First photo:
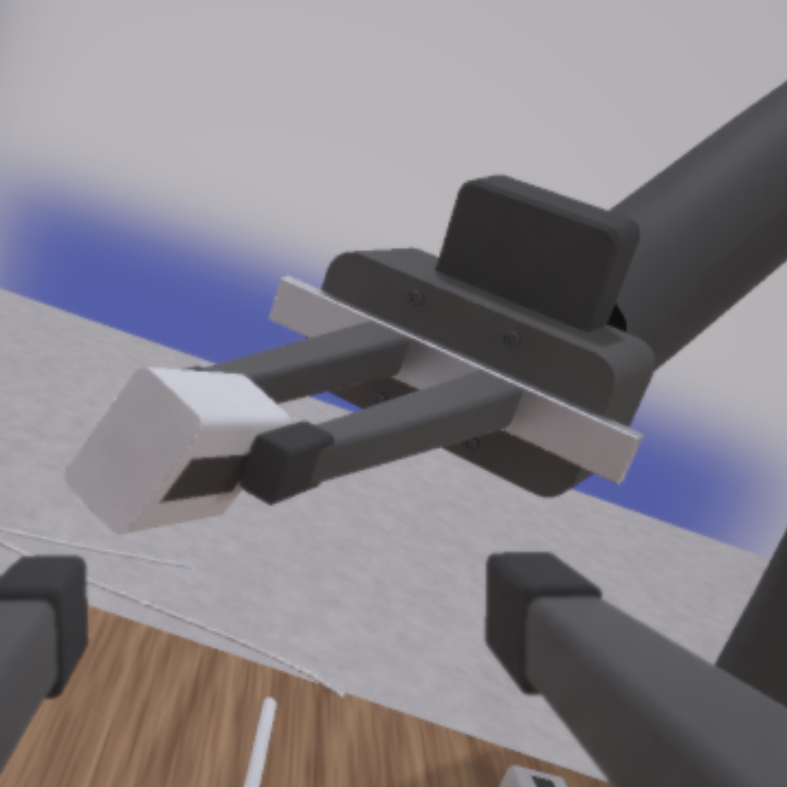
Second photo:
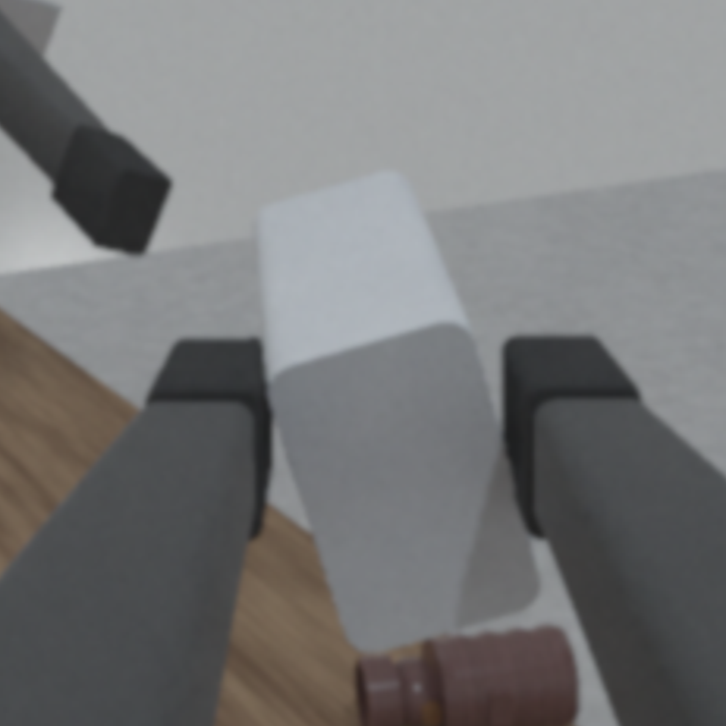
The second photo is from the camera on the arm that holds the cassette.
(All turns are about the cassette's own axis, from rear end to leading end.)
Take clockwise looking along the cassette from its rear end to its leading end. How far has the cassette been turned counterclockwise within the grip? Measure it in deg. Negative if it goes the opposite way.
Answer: 15
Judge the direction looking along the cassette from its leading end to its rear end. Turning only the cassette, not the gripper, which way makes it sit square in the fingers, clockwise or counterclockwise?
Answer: Counterclockwise
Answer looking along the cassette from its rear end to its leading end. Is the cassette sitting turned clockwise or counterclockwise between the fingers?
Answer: Counterclockwise
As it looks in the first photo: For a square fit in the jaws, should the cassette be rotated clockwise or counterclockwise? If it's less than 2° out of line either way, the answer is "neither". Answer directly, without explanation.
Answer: Counterclockwise
